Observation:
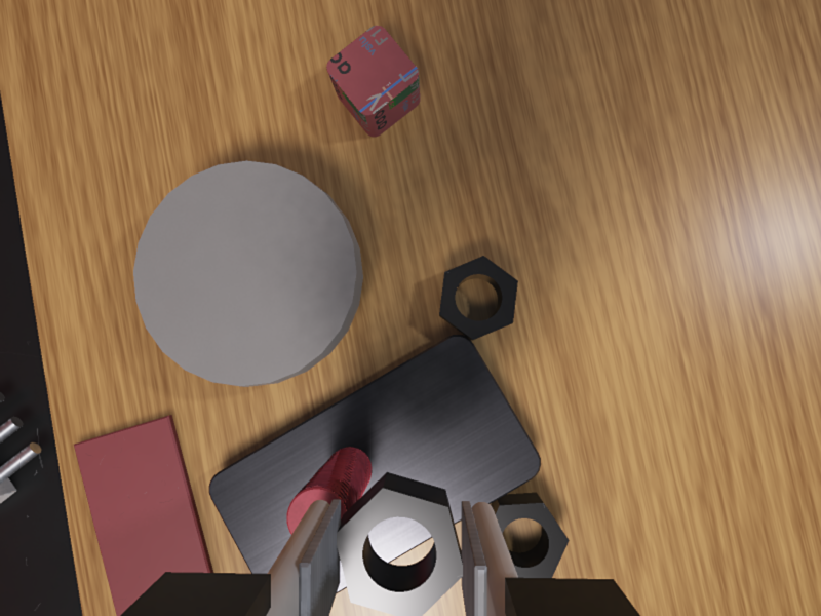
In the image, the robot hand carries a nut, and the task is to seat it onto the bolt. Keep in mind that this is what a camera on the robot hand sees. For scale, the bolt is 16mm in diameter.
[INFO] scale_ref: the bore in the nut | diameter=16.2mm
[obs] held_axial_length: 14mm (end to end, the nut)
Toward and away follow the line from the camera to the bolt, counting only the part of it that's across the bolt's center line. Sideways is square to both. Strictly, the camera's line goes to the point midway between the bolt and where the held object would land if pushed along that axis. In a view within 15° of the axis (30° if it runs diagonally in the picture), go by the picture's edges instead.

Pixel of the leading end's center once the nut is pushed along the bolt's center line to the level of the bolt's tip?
(402, 527)

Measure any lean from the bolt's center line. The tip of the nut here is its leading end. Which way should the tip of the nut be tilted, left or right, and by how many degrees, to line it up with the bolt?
Right, 2 degrees

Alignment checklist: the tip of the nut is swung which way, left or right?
left

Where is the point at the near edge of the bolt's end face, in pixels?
(328, 491)

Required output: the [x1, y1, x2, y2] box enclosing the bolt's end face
[288, 489, 345, 548]

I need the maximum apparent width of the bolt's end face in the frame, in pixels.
59 px

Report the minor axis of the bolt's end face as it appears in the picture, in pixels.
57 px

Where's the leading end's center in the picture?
(401, 531)

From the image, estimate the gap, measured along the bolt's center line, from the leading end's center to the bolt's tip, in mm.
3.1 mm

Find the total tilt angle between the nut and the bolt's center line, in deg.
2 degrees
